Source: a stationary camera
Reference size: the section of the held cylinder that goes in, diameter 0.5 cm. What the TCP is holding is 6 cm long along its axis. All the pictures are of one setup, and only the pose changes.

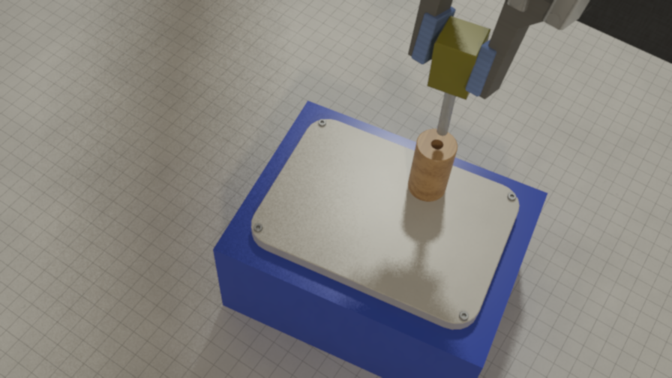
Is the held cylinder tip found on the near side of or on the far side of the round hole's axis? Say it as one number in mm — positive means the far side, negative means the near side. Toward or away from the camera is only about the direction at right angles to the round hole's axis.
0.9
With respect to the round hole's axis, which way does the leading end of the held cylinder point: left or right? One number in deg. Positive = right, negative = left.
1
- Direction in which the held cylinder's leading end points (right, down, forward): [-0.02, 0.56, 0.83]

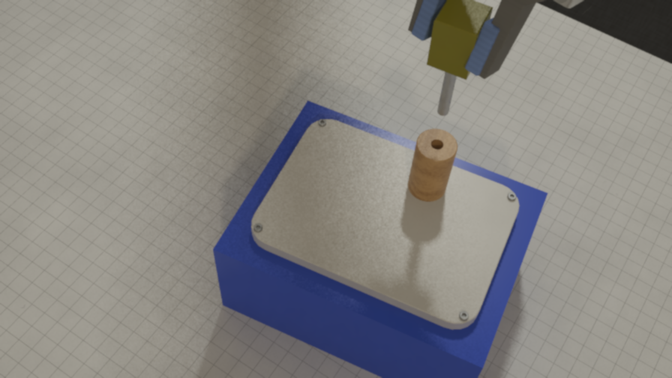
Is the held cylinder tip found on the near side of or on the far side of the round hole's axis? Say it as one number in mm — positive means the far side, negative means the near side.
3.4
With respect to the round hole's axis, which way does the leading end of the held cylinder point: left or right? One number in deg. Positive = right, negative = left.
1
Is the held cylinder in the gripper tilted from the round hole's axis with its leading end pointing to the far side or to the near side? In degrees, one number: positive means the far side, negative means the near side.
2
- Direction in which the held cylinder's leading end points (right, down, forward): [-0.02, 0.53, 0.85]

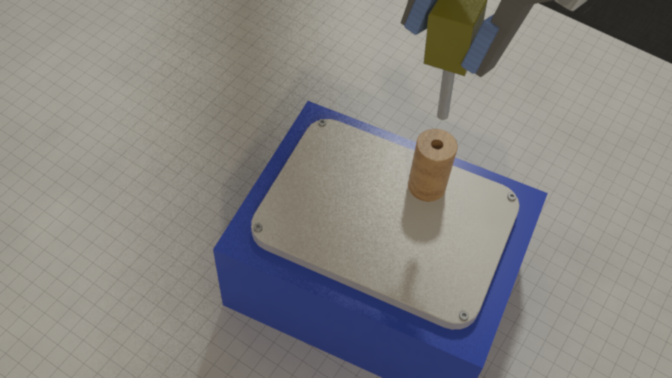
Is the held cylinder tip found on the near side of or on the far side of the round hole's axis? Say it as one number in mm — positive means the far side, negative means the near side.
-3.2
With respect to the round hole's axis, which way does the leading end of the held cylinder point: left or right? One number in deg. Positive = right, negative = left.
4
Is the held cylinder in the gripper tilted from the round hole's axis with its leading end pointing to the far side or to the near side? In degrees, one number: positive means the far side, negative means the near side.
-2
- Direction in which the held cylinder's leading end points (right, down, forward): [0.01, 0.60, 0.80]

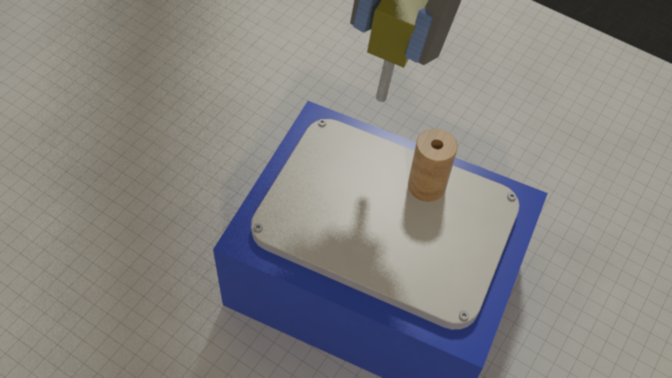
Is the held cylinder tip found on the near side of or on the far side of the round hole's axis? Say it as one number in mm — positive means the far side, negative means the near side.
13.4
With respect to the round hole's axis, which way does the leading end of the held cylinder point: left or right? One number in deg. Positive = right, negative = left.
-3
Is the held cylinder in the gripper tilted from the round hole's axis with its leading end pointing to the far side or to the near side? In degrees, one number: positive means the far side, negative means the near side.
2
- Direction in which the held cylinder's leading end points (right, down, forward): [-0.10, 0.52, 0.85]

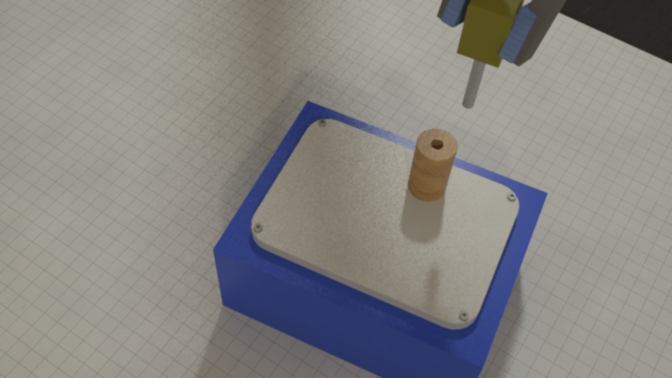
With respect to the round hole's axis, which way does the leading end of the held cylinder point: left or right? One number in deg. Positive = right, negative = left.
0
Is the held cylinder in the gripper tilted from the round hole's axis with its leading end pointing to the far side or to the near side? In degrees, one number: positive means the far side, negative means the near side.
0
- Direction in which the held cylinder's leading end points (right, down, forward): [-0.04, 0.56, 0.83]

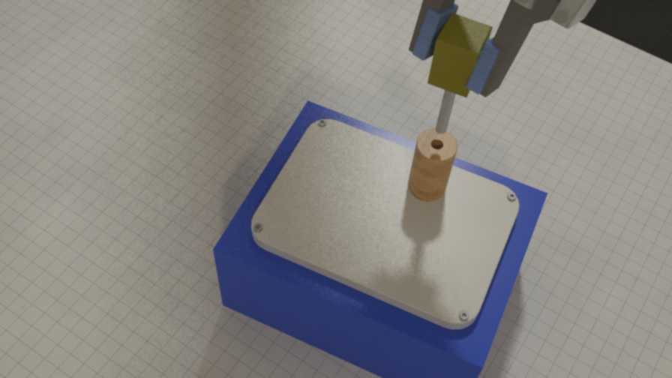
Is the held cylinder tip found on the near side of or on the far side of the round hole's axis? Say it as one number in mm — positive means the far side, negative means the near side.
0.0
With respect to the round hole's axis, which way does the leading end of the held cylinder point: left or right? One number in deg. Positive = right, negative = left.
0
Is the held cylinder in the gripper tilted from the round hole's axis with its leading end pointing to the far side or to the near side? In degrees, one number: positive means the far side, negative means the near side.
0
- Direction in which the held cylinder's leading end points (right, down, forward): [-0.04, 0.56, 0.83]

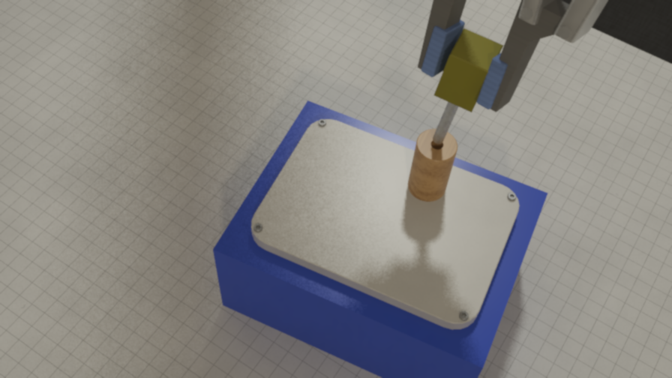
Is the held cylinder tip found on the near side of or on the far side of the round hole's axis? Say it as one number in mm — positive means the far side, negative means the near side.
0.1
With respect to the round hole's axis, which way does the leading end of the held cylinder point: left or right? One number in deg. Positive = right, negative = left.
-6
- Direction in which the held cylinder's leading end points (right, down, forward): [-0.15, 0.53, 0.83]
